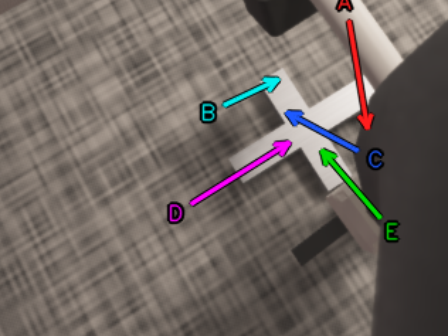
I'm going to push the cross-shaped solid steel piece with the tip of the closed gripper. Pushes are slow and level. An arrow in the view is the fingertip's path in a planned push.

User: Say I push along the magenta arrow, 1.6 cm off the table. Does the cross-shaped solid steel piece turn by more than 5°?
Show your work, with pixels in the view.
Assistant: The push goes from [192, 203] to [288, 143].
In the view, it goes mostly right.
The center of mass is at [304, 130].
The push's line passes through the center of mass.
Pushing right, through the center of mass, slides it with almost no turn.
Answer: No
